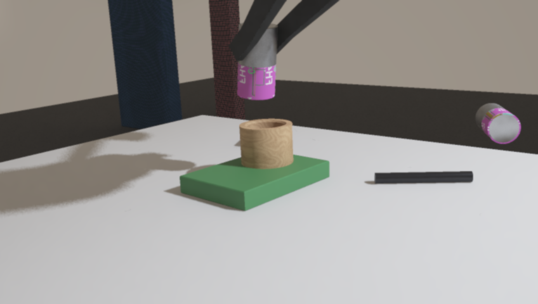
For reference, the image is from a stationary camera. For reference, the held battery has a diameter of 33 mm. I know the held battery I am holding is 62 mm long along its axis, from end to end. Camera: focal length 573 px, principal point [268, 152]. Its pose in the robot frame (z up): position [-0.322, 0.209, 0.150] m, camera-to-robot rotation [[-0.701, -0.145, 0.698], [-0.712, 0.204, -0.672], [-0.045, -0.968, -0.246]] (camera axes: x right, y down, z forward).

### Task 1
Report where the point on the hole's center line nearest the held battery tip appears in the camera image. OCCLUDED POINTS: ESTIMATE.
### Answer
[264, 95]
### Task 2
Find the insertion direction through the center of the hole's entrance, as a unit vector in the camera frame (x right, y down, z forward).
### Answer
[0.04, 0.97, 0.25]
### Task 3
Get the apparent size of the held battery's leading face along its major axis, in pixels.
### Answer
37
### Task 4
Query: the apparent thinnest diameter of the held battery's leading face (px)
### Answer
11
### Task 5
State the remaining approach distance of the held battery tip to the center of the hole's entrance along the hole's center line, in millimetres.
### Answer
25.2 mm
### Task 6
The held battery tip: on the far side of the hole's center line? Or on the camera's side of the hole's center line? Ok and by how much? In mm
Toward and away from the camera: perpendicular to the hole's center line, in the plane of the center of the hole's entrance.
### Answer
Can't tell exactly from this view: somewhere between 7.0 mm to the camera's side and 11.0 mm to the far side. A closer look or another angle would help.
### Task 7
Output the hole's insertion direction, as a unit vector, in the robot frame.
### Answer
[0.00, 0.00, -1.00]
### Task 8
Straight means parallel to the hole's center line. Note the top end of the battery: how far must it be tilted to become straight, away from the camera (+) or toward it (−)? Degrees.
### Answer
8°
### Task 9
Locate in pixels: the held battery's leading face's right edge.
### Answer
[274, 95]
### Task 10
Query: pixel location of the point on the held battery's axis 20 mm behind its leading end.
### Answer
[256, 72]
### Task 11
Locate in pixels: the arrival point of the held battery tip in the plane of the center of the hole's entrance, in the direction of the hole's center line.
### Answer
[257, 122]
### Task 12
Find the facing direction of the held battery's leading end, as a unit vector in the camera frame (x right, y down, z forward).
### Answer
[-0.04, 0.92, 0.38]
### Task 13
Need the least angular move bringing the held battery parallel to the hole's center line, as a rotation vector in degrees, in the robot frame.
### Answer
[2, 9, 0]
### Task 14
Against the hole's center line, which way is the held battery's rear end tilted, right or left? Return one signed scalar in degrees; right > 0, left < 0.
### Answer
+5
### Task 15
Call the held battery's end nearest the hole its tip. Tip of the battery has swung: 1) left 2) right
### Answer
1
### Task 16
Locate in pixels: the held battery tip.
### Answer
[256, 94]
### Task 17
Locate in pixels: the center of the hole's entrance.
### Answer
[265, 124]
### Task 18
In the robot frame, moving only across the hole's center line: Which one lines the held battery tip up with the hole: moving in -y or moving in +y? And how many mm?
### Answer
0.3 mm +y
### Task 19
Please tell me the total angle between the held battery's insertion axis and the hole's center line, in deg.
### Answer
10
